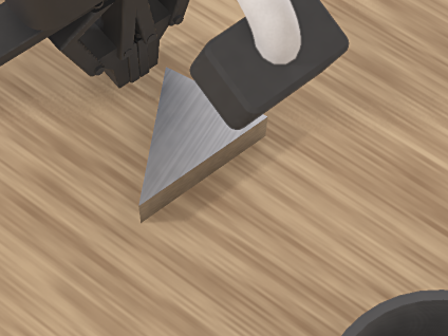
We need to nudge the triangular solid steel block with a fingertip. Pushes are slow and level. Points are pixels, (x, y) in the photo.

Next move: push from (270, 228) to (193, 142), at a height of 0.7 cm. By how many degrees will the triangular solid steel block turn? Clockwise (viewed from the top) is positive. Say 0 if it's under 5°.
0
